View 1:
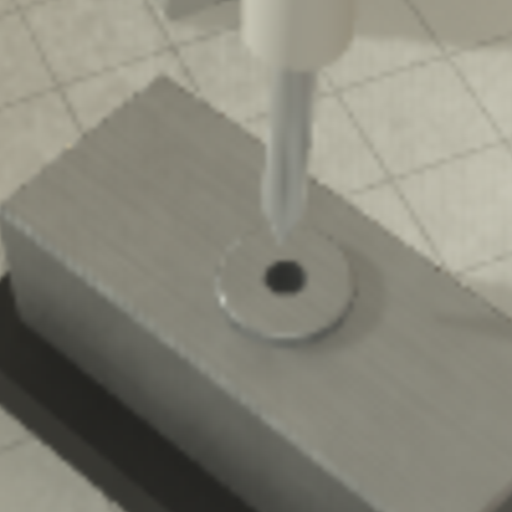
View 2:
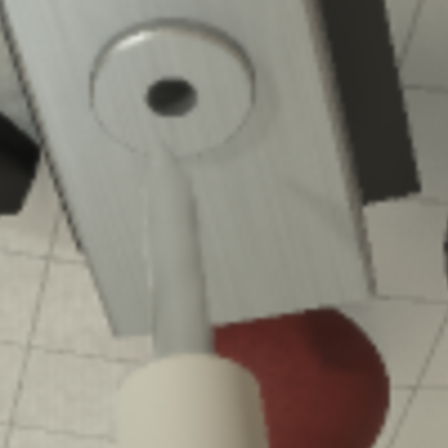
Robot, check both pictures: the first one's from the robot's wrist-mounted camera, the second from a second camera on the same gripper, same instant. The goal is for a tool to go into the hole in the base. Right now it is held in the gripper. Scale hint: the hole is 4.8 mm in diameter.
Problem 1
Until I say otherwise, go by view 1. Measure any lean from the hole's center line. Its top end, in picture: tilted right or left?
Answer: right

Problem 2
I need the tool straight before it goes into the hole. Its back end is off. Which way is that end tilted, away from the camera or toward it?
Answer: Away from the camera.

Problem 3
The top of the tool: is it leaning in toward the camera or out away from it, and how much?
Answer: Out away from the camera, 2 degrees
